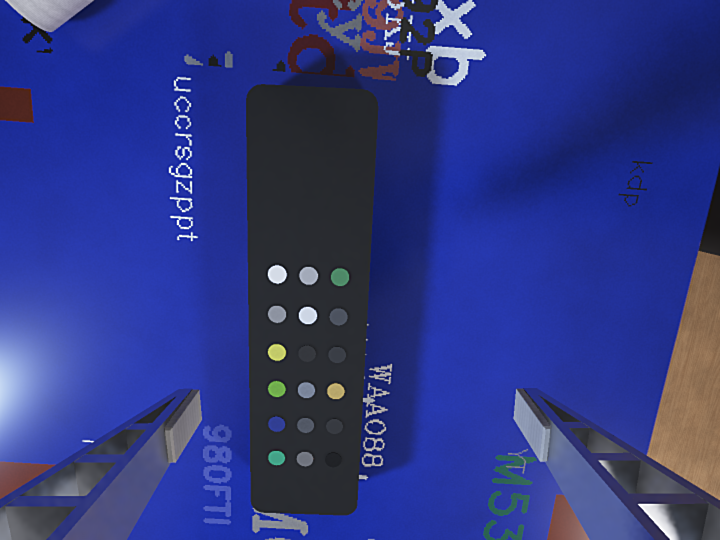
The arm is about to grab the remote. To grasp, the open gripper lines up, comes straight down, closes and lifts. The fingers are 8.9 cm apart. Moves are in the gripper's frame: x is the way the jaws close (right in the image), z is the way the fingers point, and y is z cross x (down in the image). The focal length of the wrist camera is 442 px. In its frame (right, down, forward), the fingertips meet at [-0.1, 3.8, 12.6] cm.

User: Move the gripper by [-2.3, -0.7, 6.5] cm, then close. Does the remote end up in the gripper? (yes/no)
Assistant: yes

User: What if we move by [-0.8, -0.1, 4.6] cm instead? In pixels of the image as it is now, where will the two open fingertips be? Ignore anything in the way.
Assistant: [220, 339] and [451, 338]

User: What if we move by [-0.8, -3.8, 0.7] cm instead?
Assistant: [170, 268] and [488, 267]

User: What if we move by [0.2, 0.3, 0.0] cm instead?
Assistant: [208, 412] and [520, 411]

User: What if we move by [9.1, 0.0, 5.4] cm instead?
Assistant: [472, 333] and [691, 333]

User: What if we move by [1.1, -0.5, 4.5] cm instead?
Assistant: [268, 329] and [502, 328]

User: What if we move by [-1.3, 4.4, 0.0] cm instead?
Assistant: [170, 533] and [460, 531]

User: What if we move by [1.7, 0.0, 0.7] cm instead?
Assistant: [267, 391] and [563, 390]
